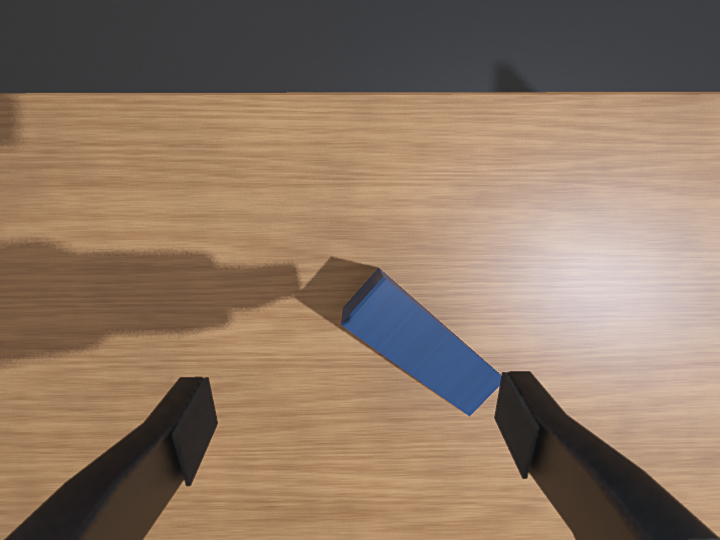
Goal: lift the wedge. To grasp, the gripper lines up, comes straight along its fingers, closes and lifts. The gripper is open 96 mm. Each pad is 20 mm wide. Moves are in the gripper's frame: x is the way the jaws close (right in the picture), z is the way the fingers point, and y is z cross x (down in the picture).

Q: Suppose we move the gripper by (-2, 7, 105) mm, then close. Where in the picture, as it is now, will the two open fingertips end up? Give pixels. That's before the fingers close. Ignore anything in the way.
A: (271, 285) and (429, 283)

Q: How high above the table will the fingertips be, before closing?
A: 16 mm

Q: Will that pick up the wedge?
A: No.
